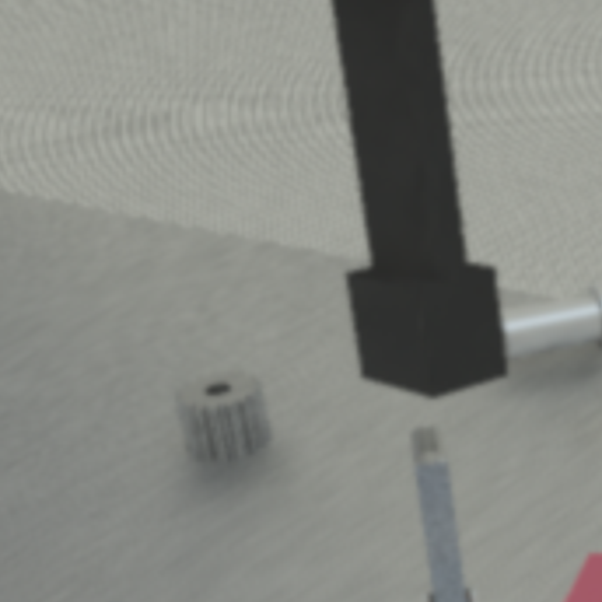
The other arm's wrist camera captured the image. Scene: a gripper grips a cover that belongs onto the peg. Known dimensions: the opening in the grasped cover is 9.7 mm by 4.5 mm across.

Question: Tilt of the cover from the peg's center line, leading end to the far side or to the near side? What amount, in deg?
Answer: near side, 9°
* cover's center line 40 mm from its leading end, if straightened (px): (389, 43)
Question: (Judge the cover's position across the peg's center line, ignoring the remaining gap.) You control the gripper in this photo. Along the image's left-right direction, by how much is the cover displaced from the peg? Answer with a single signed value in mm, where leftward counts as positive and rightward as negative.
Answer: -2 mm
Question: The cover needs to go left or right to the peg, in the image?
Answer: Left
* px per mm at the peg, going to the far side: 3.4
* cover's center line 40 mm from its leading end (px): (386, 33)
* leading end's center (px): (434, 377)
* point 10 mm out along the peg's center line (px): (417, 365)
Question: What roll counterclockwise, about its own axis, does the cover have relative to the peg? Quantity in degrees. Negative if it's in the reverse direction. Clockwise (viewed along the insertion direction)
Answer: 31
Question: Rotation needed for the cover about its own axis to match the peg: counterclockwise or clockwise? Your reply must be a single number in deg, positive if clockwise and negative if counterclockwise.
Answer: 31
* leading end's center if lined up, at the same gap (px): (419, 379)
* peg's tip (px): (427, 439)
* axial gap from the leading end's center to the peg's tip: 0.8 cm
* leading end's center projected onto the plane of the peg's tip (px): (442, 436)
